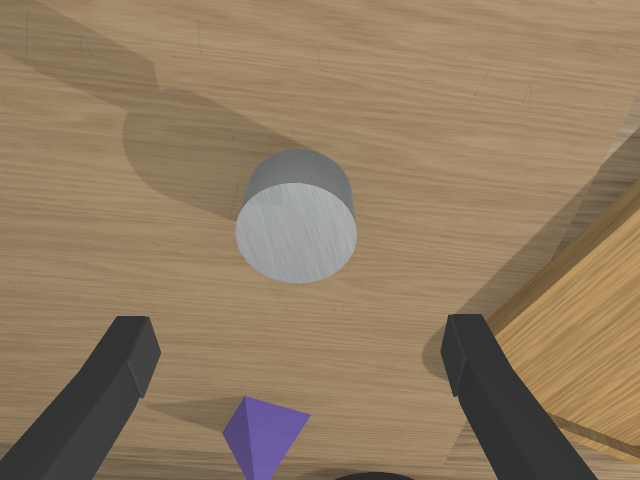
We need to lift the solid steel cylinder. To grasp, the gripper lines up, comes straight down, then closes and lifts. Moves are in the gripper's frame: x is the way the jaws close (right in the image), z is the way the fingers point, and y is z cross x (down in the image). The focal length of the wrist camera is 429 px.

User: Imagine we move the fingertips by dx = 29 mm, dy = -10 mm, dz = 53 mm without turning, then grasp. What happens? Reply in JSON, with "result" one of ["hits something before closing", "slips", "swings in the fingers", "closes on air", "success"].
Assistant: {"result": "hits something before closing"}

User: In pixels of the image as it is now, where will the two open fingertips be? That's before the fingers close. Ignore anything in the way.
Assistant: (267, 214) and (490, 212)

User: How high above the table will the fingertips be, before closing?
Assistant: 14 mm

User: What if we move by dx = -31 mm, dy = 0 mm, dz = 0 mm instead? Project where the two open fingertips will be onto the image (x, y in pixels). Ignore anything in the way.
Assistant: (53, 335) and (340, 333)

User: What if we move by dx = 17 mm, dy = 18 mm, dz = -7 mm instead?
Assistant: (216, 390) and (495, 389)
